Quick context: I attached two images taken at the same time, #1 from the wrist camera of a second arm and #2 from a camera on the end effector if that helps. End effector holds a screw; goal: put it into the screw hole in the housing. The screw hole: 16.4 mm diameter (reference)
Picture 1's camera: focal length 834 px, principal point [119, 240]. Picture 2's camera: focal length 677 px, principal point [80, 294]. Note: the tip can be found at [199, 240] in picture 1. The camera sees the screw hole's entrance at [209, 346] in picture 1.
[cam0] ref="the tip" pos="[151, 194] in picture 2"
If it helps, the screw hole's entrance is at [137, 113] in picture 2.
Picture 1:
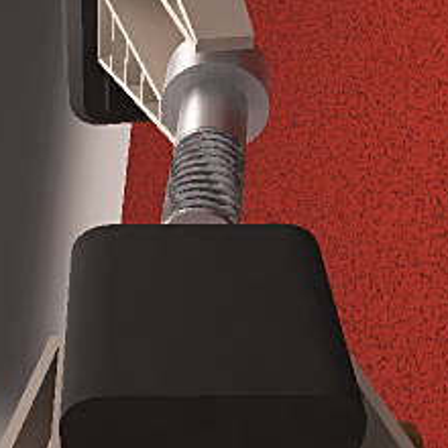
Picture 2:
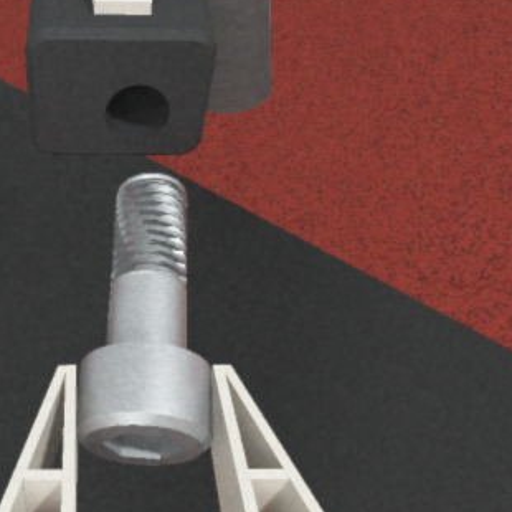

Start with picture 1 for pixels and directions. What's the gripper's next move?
Swing the screw's back end 9° to the left and 3° away from the viewer, pivoting on its tip. Shift the screw 1.9 mm toward the viewer. Then guide it straight in.
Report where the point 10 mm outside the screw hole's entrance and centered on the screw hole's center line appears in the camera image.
[204, 304]
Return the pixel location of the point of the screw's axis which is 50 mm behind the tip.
[216, 92]
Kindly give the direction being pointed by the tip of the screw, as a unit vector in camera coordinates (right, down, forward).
[-0.15, 0.69, -0.71]
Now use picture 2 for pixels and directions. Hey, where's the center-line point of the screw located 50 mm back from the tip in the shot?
[144, 404]
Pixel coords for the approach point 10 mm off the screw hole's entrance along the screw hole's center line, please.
[139, 138]
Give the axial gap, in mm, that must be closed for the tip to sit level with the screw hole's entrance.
29.5 mm
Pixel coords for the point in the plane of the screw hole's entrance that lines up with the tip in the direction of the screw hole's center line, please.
[144, 115]
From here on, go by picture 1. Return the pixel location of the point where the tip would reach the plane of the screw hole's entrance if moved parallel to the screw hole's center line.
[212, 354]
